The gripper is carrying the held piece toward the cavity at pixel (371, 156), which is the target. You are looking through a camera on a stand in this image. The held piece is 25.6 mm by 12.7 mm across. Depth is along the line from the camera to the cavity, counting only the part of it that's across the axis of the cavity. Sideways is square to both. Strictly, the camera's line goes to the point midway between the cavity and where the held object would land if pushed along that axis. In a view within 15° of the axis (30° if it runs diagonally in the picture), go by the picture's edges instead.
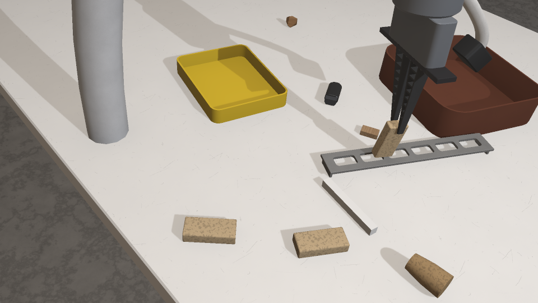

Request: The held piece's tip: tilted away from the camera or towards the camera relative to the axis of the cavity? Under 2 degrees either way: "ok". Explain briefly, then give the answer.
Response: Tip at (381, 153)
50 mm back along its center line: (396, 126)
If it were straight, that would be at (391, 122)
The difference has a component of 2.0 px towards the camera
At about 0.49 px/mm, that's 2.0 / 0.49 = 4.1 mm
Its upper end leans asin(4.1 / 50) = 5° that way, so its tip points away from the camera
=> away
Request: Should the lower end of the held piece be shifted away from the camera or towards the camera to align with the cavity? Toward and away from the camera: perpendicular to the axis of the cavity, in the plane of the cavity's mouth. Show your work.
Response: Tip at (381, 153), cavity at (371, 156)
Gap along the axis ≈ 3.1 mm
Pushed straight in, it lands at (381, 155)
Its miss has a component of 3.7 px away from the camera
Scale that way ≈ 0.5 px/mm
Offset = 3.7 / 0.5 = 7.4 mm
=> towards
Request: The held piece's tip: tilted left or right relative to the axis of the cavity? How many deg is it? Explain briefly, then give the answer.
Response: Tip at (381, 153)
50 mm back along its center line: (396, 126)
If it were straight, that would be at (391, 122)
The difference has a component of 5.8 px right
At about 0.86 px/mm, that's 5.8 / 0.86 = 6.7 mm
Its upper end leans asin(6.7 / 50) = 8° that way, so its tip points left
=> left, 8 degrees
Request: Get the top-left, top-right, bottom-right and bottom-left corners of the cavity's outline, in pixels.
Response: (358, 153), (379, 150), (384, 159), (364, 162)
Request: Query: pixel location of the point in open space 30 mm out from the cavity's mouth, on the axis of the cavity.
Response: (377, 138)
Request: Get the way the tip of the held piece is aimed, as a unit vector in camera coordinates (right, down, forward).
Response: [-0.17, 0.64, 0.75]
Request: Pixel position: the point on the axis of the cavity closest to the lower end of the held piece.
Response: (372, 154)
